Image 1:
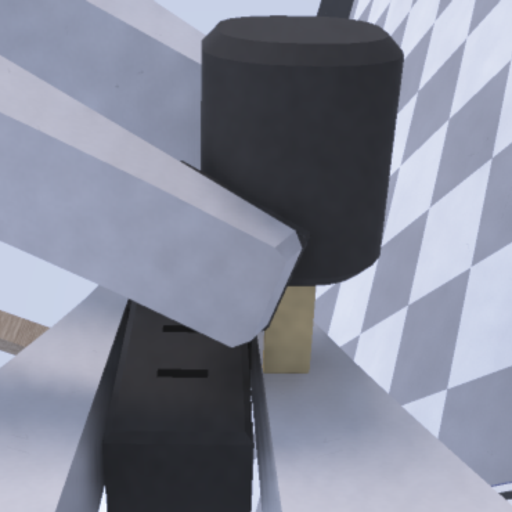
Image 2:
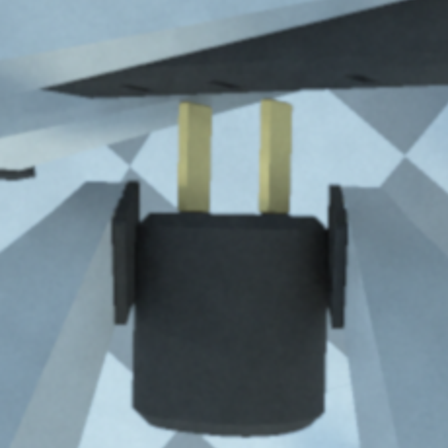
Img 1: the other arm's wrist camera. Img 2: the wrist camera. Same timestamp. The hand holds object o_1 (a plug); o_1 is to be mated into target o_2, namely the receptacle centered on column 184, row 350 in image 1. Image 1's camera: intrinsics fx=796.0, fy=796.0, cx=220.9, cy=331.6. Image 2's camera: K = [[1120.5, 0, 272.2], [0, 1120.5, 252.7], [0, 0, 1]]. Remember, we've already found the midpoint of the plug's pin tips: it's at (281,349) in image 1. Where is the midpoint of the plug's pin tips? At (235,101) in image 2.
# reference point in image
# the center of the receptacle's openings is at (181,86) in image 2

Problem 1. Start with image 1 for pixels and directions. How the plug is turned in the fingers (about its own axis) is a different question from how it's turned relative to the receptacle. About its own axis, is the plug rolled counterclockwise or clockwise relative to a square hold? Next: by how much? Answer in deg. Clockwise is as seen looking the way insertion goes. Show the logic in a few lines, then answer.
Across its tip, its midline runs from (259,349) to (303,349)
Square in the fingers, that would run from (261,343) to (301,354)
So it's rolled about 29° counterclockwise
Answer: counterclockwise, 29°
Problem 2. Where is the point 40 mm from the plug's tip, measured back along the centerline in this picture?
(298,60)
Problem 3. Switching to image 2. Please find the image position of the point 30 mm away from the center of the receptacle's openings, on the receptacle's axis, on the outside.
(176,327)
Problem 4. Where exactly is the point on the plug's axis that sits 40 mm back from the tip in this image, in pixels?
(229,395)
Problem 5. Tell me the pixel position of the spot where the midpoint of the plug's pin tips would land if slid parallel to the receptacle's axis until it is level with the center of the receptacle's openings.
(235,99)
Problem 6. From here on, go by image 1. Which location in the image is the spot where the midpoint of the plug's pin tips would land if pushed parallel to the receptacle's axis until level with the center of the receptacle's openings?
(281,351)
